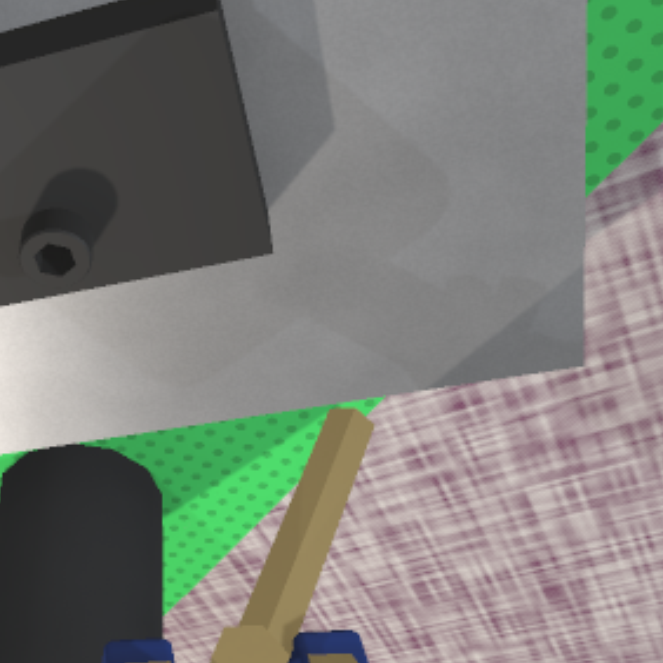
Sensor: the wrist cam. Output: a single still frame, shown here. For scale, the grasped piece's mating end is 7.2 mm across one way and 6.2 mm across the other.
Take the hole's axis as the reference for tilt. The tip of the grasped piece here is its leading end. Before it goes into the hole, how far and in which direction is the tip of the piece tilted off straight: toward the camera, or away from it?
5° away from the camera
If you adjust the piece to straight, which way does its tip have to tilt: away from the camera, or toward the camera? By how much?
Toward the camera, 5 degrees
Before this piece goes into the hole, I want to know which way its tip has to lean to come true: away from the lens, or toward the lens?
Toward the lens
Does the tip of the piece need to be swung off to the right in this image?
No.
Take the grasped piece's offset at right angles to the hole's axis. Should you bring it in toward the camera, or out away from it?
Out away from it
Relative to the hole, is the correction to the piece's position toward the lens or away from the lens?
Away from the lens
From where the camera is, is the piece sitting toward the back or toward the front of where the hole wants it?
front
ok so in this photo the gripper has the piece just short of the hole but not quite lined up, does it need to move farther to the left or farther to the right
farther to the left
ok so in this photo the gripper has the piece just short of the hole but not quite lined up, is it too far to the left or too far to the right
too far to the right
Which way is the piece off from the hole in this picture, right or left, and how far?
Right, 44.2 mm
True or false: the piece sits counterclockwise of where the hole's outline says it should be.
False.
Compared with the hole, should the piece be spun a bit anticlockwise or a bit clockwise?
anticlockwise
